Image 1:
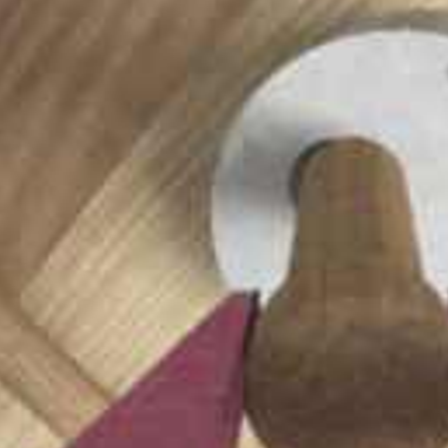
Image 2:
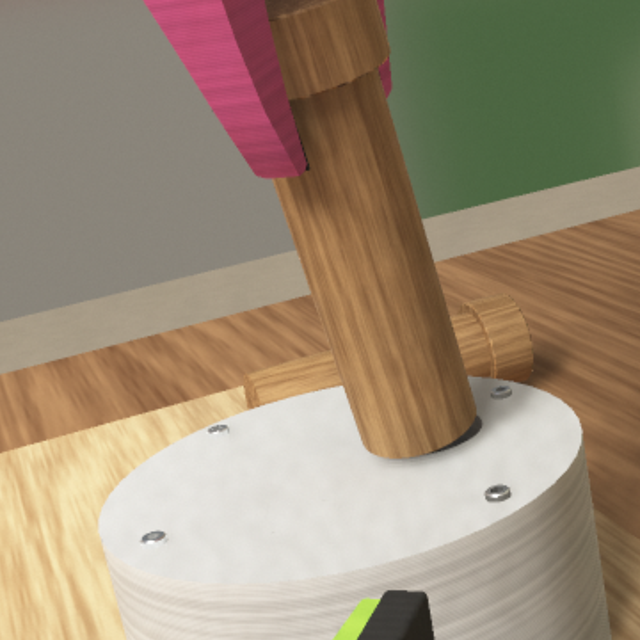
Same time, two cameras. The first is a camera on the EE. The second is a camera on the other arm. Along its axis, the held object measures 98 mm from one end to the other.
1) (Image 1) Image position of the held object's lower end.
(354, 187)

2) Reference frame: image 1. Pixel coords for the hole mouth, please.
(338, 189)

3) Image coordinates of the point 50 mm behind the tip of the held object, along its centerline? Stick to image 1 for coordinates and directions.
(355, 268)

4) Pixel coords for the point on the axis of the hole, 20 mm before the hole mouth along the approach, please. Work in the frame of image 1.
(319, 214)

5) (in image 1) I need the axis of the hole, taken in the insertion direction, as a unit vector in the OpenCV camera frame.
[0.20, -0.33, 0.92]

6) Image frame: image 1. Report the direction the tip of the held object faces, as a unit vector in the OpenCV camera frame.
[0.00, -0.34, 0.94]

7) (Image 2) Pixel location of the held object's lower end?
(419, 423)

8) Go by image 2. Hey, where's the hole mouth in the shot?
(424, 432)

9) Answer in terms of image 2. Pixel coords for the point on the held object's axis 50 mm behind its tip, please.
(355, 223)

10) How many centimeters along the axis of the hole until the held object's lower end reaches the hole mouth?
0.45 cm

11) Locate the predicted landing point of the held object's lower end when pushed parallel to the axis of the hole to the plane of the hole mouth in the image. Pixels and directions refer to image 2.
(422, 441)

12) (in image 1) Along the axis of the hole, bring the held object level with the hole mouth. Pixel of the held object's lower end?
(358, 182)

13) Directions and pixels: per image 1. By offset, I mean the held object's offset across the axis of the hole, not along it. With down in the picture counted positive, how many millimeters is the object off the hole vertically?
-2.1 mm

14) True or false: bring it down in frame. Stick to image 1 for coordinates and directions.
True

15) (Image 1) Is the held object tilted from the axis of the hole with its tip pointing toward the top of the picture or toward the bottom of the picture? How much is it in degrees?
Up, 0.6 degrees

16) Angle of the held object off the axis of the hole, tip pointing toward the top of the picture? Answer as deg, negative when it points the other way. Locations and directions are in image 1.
+0.6

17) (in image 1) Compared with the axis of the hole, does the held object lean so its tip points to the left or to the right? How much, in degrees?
Left, 11.7 degrees

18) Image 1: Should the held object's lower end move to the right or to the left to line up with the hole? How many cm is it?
Left, 0.53 cm

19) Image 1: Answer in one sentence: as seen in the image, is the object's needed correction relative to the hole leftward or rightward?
Its needed correction is leftward.
